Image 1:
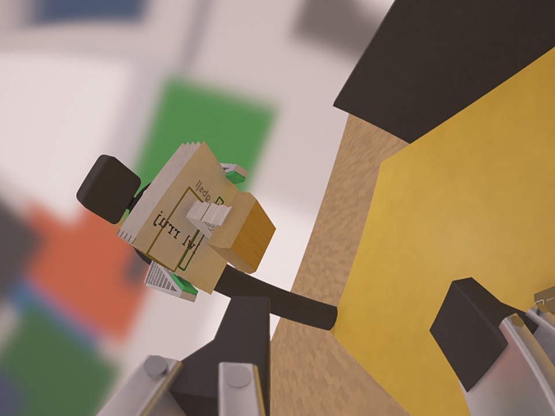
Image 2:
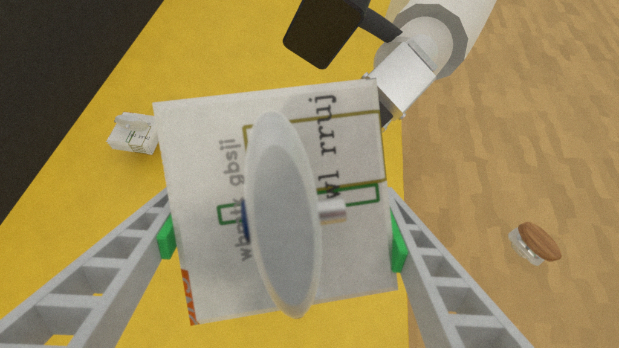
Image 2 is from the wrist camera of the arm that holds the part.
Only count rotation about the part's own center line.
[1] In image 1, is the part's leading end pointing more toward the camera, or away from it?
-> toward
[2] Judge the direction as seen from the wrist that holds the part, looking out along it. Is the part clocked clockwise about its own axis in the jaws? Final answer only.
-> no
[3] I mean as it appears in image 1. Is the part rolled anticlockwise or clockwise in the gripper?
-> clockwise
